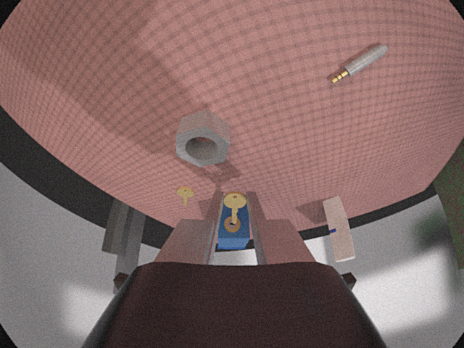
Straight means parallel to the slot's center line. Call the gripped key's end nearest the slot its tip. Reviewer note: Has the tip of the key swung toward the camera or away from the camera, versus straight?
The tip has swung 14° toward the camera.

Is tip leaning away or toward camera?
toward

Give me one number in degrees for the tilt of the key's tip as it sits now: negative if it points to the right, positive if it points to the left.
-6°

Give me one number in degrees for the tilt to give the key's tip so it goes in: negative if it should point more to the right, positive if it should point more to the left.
+6°

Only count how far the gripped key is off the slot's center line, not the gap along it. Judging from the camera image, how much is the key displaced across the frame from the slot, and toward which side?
3.0 mm toward the right
